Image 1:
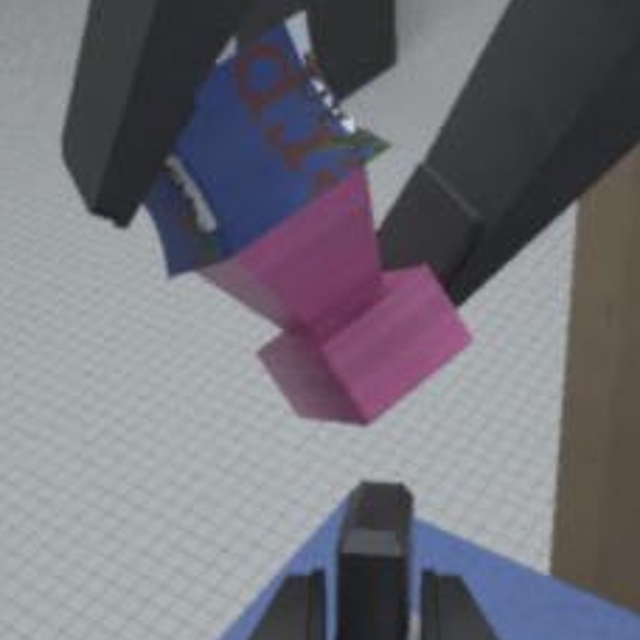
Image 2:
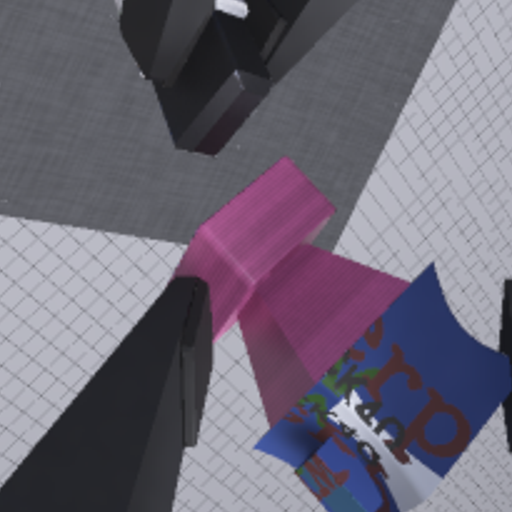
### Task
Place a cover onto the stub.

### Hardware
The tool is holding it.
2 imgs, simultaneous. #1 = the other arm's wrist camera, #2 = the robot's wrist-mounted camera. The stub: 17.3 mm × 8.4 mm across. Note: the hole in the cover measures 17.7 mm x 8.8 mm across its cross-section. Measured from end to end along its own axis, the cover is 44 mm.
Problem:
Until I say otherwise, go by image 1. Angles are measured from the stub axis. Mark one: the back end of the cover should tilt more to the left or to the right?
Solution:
right

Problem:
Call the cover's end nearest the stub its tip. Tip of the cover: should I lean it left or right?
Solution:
Left.

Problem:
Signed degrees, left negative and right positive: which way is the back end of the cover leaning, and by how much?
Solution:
-34°

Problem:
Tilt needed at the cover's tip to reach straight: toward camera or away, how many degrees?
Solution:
Away, 4°

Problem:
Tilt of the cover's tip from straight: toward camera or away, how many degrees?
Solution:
Toward, 4°

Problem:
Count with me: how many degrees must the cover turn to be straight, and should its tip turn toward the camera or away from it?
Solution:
4 degrees, away from the camera.

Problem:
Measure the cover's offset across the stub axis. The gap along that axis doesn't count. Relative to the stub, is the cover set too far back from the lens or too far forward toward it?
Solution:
Too far back from the lens, 8.4 mm.

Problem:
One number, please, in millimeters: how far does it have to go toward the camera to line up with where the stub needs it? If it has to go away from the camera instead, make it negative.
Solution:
+8.4 mm

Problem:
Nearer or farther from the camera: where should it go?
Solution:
nearer
